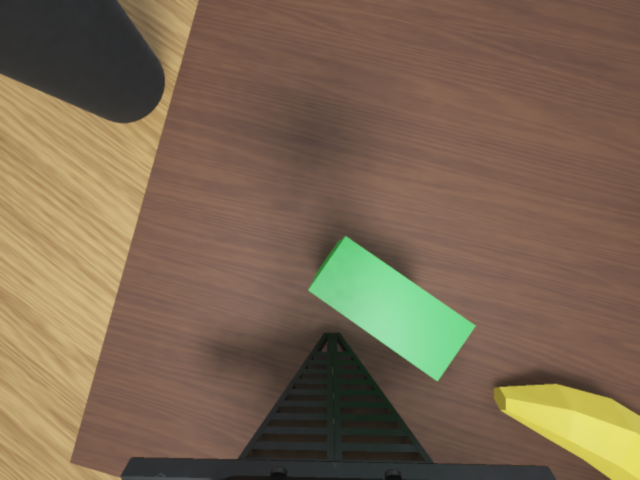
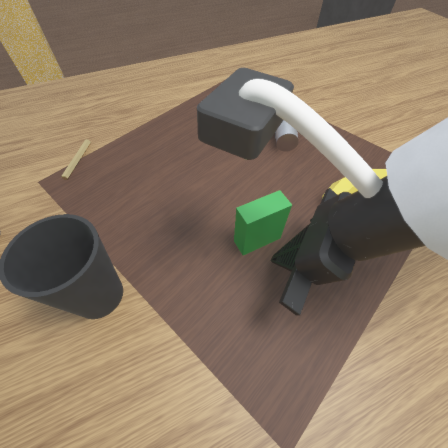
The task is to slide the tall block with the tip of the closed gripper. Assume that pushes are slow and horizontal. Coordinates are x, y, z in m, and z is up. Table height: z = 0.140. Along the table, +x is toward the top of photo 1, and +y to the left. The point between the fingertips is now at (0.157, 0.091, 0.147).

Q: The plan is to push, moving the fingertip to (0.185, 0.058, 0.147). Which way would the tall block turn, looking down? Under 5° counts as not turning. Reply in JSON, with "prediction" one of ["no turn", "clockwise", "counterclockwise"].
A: {"prediction": "counterclockwise"}
